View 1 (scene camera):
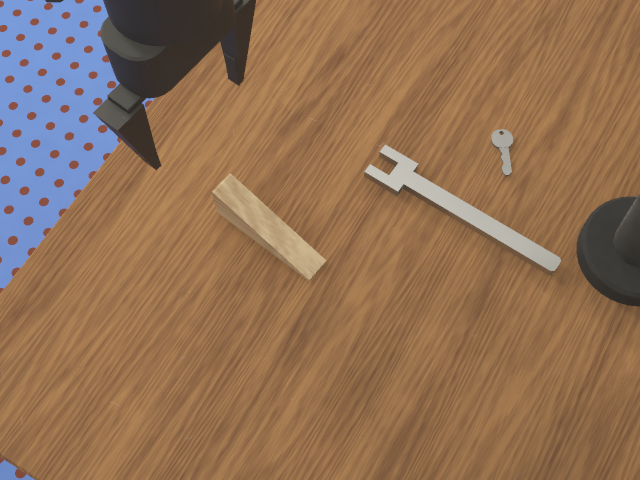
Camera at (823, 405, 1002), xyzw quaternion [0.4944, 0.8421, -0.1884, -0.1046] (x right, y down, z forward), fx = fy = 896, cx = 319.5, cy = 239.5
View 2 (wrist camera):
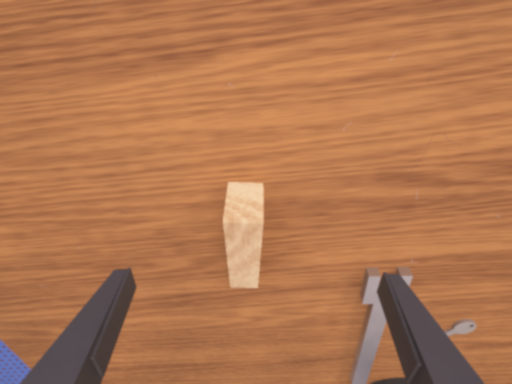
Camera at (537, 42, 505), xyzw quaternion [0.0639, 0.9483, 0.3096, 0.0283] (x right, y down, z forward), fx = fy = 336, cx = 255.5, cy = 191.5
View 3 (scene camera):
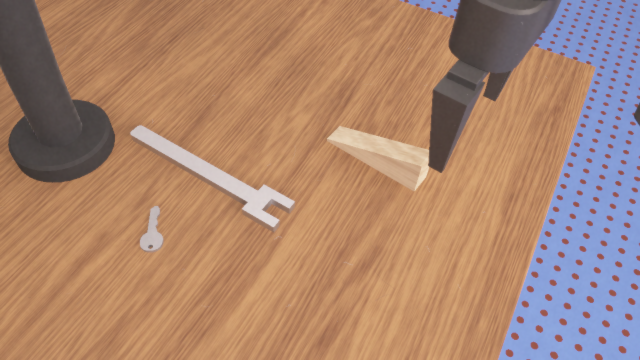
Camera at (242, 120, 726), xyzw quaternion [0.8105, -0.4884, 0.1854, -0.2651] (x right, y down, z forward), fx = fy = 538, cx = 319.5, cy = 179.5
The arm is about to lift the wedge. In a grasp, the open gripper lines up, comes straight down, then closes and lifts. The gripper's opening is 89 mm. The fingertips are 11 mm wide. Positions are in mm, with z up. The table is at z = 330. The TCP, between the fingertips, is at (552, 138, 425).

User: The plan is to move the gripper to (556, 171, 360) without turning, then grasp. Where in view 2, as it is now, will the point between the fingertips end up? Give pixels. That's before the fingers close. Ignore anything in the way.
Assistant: (258, 226)

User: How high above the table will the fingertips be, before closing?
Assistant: 30 mm

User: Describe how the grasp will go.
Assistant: It's held firmly, and lifts cleanly.

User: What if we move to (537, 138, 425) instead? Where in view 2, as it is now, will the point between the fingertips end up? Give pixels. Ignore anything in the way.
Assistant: (296, 276)

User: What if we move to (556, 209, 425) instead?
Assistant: (268, 374)
